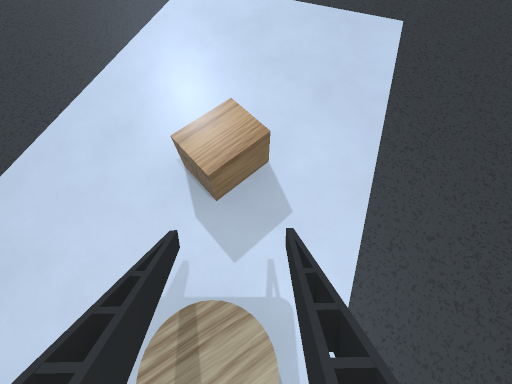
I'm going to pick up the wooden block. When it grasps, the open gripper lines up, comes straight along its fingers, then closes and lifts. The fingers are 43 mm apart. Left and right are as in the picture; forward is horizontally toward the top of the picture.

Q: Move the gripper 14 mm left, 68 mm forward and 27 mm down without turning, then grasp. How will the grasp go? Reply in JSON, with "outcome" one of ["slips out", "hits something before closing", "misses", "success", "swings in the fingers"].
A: {"outcome": "hits something before closing"}
